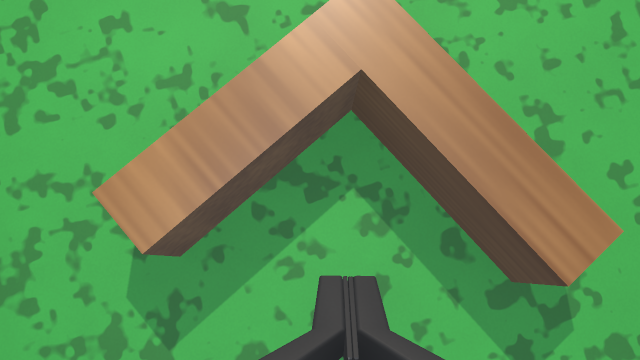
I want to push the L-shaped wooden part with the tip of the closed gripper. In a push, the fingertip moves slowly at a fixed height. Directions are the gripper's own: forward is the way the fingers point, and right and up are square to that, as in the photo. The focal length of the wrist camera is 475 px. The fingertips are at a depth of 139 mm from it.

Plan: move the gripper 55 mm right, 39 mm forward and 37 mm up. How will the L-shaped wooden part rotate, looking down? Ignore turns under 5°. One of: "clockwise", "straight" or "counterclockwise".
counterclockwise

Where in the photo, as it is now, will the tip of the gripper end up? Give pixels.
(523, 116)
